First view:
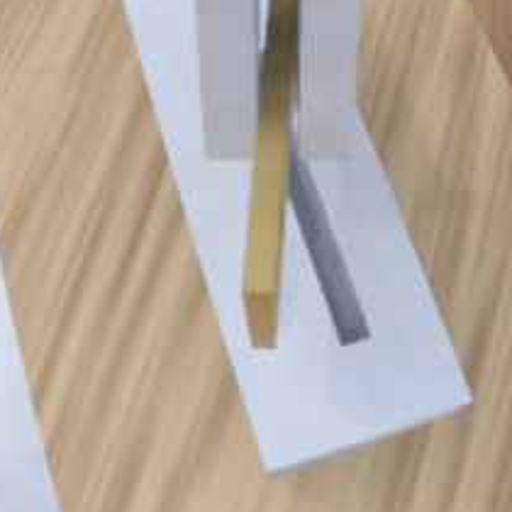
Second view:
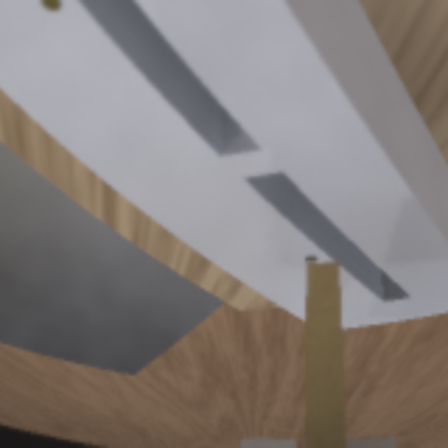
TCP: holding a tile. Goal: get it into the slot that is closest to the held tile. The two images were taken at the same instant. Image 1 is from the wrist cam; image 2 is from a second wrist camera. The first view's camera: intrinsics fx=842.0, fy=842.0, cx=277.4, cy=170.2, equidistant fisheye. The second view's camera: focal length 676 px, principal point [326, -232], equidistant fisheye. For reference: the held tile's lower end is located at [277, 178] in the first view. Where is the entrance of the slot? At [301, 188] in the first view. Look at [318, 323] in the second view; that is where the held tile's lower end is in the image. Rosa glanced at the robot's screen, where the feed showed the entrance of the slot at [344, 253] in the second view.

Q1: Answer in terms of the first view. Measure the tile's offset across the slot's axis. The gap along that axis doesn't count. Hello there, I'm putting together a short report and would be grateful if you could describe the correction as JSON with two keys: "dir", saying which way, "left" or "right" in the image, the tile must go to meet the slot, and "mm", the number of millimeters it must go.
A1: {"dir": "right", "mm": 4.3}
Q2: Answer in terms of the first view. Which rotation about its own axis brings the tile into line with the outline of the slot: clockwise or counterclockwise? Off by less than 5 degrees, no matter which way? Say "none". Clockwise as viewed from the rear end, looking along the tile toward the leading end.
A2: Counterclockwise
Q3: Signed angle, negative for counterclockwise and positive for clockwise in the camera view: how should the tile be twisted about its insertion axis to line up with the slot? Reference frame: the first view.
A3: -22°
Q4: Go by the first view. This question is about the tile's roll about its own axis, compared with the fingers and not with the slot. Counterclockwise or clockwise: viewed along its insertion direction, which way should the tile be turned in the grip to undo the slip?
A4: It should be turned counterclockwise in the grip.
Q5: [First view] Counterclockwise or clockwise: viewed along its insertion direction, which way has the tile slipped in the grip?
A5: It has slipped clockwise in the grip.
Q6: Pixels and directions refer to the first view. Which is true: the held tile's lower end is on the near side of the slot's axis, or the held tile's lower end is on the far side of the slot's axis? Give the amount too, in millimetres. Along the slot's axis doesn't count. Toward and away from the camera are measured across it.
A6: Near side, 2.9 mm
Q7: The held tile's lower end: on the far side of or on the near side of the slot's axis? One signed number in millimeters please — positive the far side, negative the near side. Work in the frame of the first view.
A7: -2.9
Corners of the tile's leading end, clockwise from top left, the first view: [278, 31], [299, 33], [276, 350], [251, 348]
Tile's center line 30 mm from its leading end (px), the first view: [276, 96]
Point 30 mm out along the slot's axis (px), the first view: [305, 115]
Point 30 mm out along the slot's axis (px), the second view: [352, 430]
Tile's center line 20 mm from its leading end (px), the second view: [320, 442]
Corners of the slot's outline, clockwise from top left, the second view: [242, 178], [283, 171], [412, 297], [384, 301]
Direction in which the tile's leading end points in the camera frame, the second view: [-0.02, -0.47, 0.89]
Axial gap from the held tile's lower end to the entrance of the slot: 11.4 mm
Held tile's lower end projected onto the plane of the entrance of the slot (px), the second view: [317, 259]
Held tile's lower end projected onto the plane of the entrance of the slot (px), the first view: [277, 202]
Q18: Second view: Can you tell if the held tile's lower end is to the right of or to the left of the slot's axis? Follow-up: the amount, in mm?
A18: Left, 4.3 mm
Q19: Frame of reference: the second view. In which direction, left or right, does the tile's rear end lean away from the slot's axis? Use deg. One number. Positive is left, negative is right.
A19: 0
